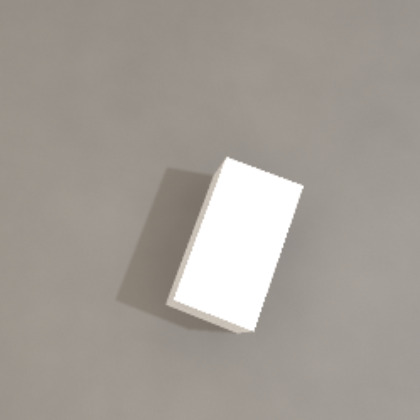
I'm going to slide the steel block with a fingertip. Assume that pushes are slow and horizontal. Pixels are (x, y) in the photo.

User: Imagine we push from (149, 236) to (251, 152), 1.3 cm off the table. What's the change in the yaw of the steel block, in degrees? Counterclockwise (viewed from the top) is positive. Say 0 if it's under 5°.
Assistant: -22

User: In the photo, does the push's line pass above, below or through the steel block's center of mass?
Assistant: Above it

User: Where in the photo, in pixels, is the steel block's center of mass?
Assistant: (232, 247)

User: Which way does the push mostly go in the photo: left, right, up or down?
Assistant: right
